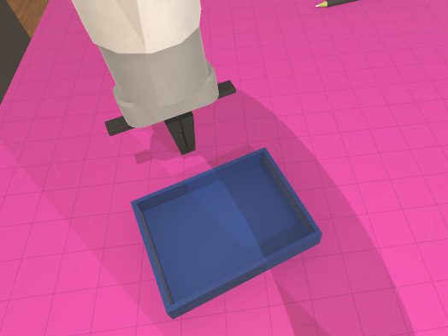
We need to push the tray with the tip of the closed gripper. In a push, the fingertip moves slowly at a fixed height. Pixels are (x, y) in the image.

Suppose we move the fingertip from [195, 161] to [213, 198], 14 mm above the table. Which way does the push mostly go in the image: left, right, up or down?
down

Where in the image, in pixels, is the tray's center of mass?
[225, 224]

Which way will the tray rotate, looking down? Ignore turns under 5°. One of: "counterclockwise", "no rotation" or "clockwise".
no rotation
